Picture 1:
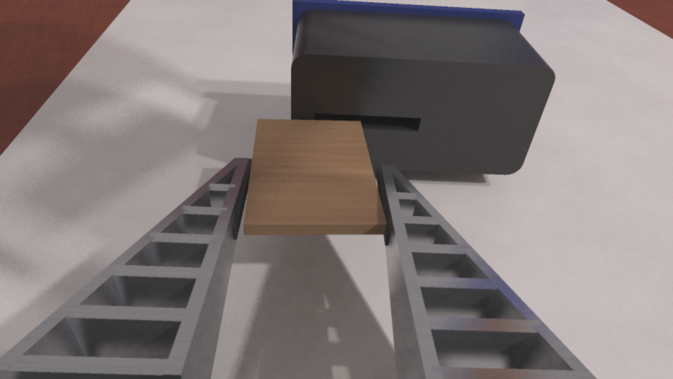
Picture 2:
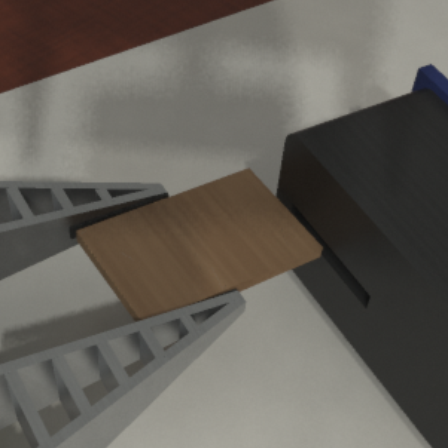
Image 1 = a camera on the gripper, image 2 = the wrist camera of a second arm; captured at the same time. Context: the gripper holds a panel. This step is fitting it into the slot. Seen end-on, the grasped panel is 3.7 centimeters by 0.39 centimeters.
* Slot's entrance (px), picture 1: [367, 122]
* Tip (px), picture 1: [309, 124]
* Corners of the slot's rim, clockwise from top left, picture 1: [314, 113], [421, 118], [418, 131], [313, 126]
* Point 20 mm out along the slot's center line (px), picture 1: [370, 153]
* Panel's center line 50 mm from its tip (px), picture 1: [314, 209]
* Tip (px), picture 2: [284, 210]
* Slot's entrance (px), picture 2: [328, 254]
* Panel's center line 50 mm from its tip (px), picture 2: [136, 269]
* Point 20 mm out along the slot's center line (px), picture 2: [268, 279]
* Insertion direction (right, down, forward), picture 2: [0.87, -0.38, 0.32]
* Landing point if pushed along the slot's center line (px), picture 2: [288, 209]
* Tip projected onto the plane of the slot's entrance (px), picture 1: [309, 122]
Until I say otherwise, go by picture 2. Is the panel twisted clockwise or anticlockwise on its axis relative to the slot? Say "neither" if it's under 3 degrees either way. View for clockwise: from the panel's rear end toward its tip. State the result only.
neither
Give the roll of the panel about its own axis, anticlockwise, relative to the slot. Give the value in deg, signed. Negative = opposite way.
-1
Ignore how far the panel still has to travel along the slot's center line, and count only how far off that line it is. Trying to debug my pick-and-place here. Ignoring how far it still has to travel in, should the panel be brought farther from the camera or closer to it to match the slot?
Closer
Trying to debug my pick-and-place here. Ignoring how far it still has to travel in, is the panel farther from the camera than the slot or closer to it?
Farther
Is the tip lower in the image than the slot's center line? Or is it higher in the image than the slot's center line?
Higher
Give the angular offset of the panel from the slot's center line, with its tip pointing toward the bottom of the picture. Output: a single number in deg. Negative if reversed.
-1
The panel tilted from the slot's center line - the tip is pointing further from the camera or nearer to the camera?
Further
